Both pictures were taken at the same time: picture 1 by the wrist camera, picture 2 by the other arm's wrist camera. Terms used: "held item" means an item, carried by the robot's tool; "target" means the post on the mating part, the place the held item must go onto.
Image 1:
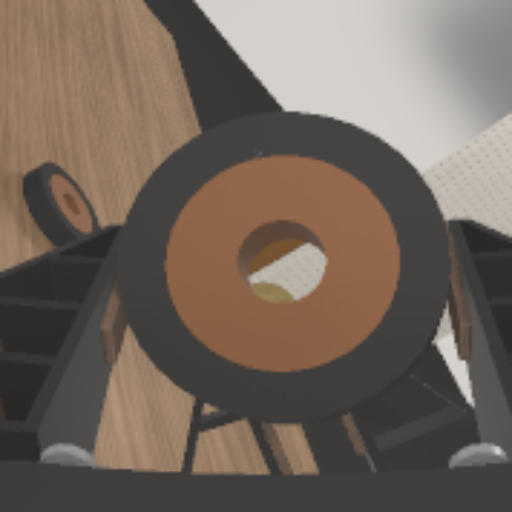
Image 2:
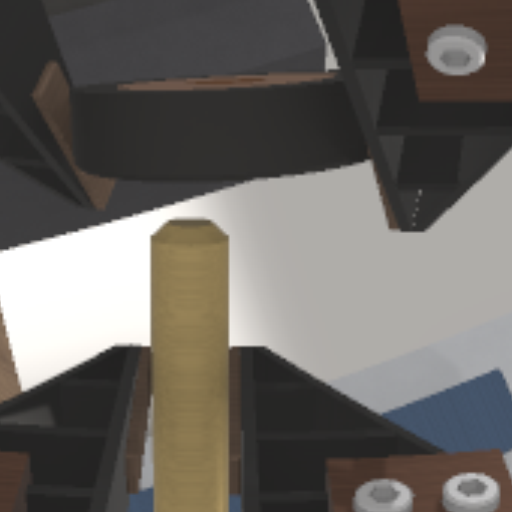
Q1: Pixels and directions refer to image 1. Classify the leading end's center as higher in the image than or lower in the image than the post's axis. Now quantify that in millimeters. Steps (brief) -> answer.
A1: Leading end at (290, 277), post at (261, 313)
Gap along the axis ≈ 7.8 mm
Pushed straight on, it lands at (292, 287)
Its miss has a component of 26.1 px toward the top of the picture
Scale that way ≈ 6.96 px/mm
Offset = 26.1 / 6.96 = 3.8 mm
Answer: 3.8 mm higher

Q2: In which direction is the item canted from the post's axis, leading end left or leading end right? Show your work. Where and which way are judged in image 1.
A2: Leading end at (290, 277)
10 mm back along its center line: (281, 261)
If it were straight, that would be at (287, 261)
The difference has a component of 5.5 px left
At about 8.52 px/mm, that's 5.5 / 8.52 = 0.6 mm
Its rear end leans asin(0.6 / 10) = 3° that way, so its leading end points right
Answer: Right
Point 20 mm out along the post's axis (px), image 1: (250, 287)
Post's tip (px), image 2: (189, 222)
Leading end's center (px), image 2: (231, 159)
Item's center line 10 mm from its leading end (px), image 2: (226, 82)
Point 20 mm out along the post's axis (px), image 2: (190, 66)
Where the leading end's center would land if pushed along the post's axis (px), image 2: (231, 219)
